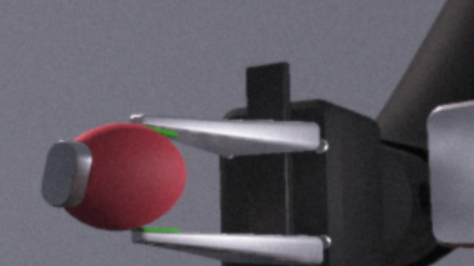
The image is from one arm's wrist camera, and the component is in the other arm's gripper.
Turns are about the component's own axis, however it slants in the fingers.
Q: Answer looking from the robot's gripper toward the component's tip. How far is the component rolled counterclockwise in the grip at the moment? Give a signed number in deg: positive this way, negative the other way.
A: 15
